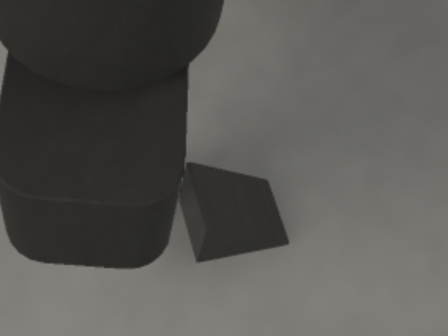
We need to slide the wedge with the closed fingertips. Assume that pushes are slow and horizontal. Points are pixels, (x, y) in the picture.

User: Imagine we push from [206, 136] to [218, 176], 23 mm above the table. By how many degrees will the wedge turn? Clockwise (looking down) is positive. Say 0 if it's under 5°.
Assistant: 0
